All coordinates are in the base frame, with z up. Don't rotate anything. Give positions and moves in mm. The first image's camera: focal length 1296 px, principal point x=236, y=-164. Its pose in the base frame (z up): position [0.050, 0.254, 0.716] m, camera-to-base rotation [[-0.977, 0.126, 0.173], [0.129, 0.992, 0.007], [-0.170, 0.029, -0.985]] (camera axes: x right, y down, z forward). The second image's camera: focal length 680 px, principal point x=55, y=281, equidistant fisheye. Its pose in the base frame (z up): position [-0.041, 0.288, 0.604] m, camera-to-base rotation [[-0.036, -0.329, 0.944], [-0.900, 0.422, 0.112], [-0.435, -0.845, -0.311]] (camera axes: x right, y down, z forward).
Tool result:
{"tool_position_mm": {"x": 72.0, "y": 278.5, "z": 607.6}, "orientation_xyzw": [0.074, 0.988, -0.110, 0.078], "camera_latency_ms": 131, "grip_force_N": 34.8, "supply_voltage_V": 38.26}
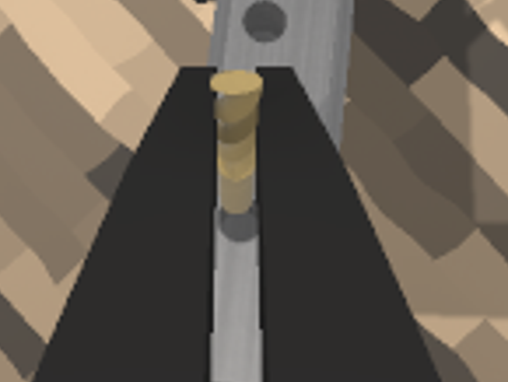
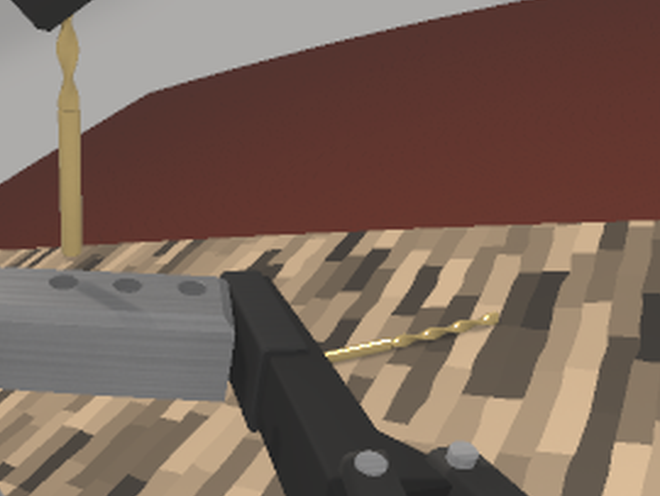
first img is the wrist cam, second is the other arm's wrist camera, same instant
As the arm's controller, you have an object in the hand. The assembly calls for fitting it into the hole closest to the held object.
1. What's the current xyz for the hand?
{"x": 72.0, "y": 278.5, "z": 607.6}

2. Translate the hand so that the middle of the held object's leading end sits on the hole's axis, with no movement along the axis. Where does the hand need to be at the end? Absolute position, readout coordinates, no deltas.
{"x": 71.6, "y": 280.0, "z": 608.2}
